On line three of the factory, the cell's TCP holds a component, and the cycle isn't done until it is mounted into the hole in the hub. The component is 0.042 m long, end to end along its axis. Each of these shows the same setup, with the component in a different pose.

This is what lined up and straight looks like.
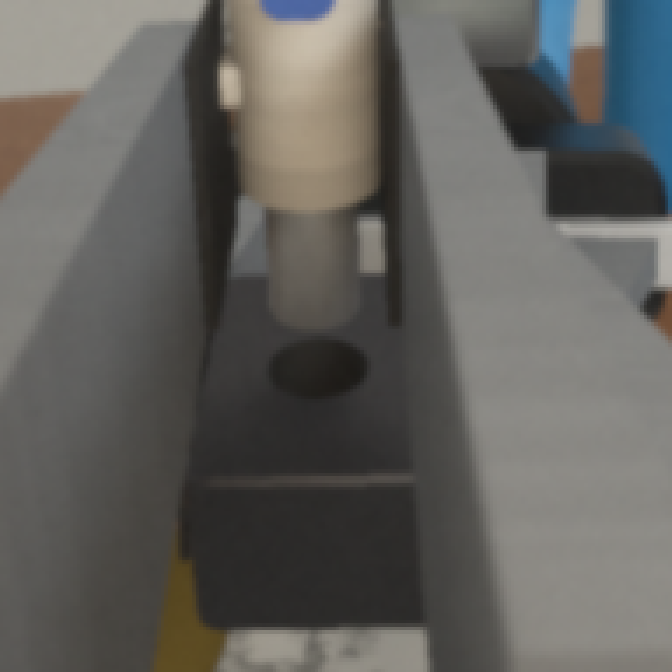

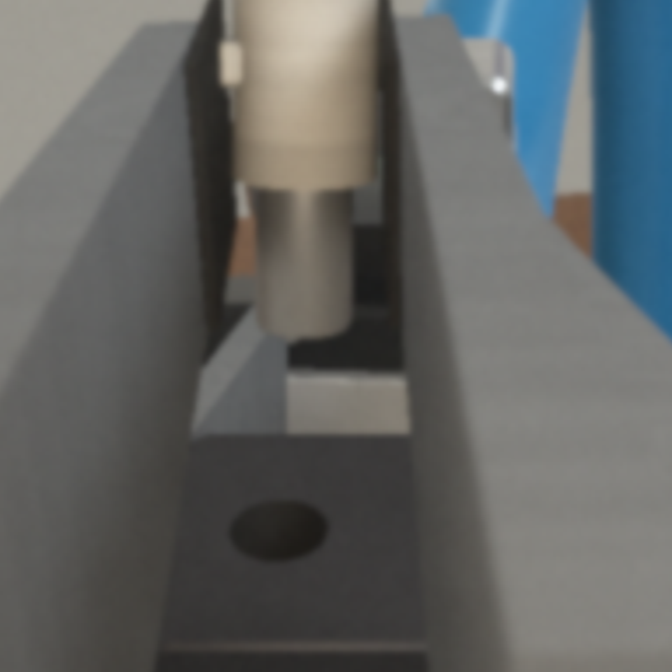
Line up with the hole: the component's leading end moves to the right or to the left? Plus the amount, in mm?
Left, 2.7 mm
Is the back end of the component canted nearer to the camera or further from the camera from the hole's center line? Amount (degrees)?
Further, 8 degrees
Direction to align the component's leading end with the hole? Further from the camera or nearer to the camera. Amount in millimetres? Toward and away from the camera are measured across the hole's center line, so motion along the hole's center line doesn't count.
Further, 4.3 mm
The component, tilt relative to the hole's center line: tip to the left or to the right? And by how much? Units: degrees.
Left, 2 degrees
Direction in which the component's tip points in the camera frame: [-0.01, 0.99, 0.11]

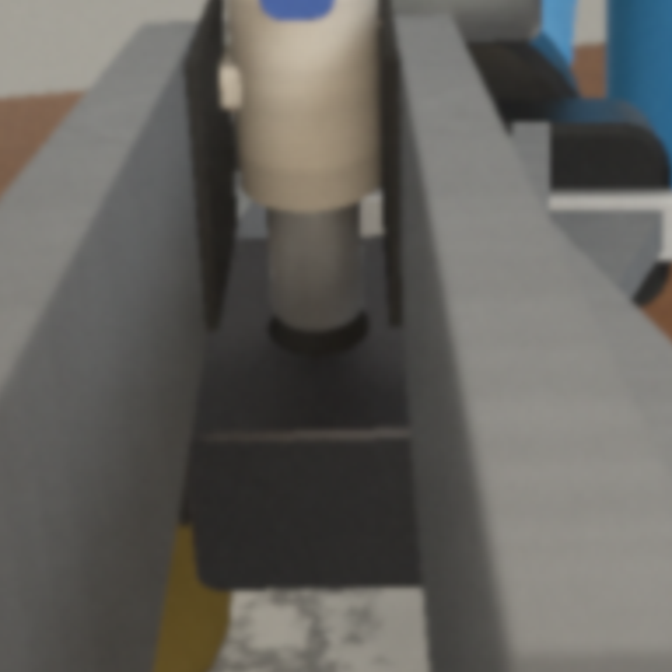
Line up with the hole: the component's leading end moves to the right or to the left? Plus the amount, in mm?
0.0 mm
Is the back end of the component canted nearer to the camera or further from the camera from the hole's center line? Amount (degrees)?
0 degrees
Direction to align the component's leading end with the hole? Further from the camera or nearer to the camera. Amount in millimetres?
Nearer, 0.1 mm
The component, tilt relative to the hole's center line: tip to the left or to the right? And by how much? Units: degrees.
0 degrees
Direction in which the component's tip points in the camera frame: [0.03, 0.93, 0.37]

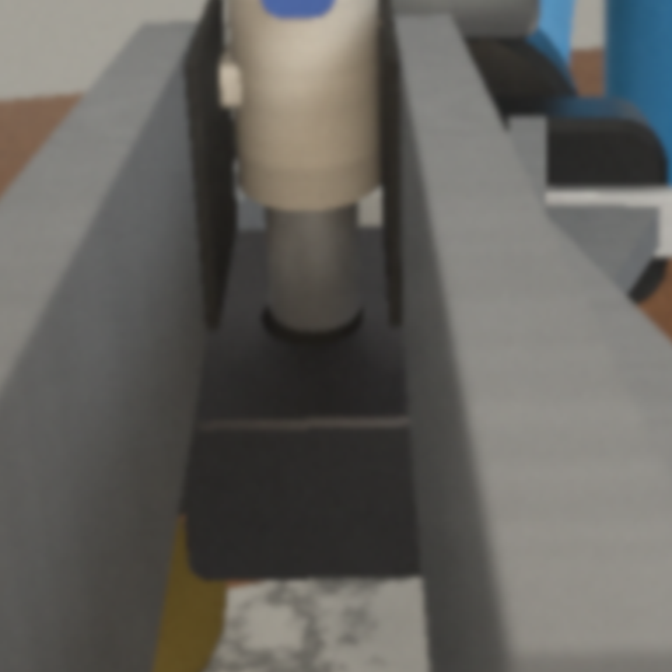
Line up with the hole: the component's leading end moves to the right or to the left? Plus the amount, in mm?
Left, 0.3 mm
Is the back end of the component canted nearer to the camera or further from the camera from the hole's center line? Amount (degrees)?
Further, 1 degree
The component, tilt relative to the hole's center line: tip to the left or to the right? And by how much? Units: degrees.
0 degrees
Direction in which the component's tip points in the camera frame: [0.03, 0.93, 0.36]

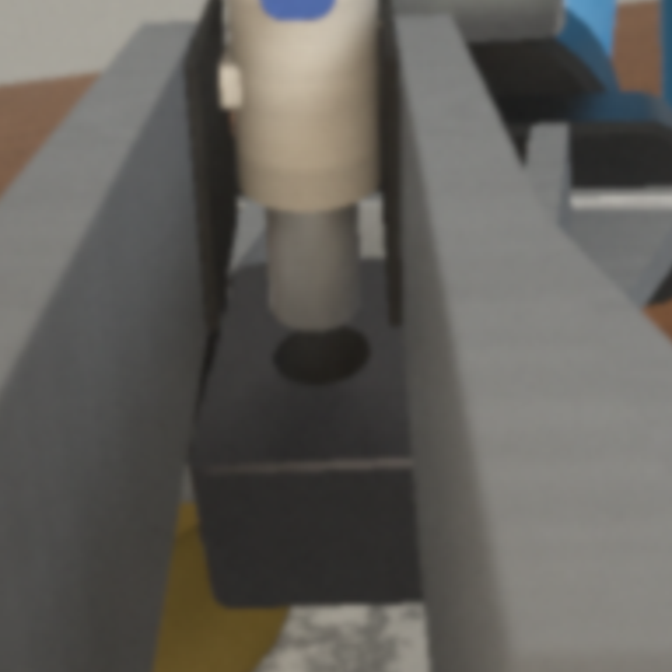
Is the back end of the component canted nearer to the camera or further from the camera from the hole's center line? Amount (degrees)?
Further, 1 degree
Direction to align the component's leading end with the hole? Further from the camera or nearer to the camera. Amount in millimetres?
Further, 2.8 mm
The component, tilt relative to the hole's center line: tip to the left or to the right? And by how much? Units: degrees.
Left, 4 degrees
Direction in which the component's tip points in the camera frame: [0.03, 0.93, 0.37]
